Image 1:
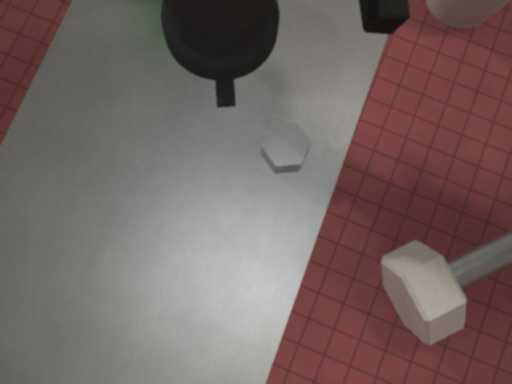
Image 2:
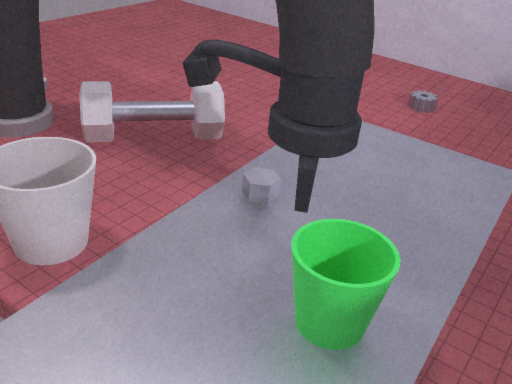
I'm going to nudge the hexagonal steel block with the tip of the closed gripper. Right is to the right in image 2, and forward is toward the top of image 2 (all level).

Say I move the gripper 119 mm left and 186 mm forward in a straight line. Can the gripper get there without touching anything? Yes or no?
No
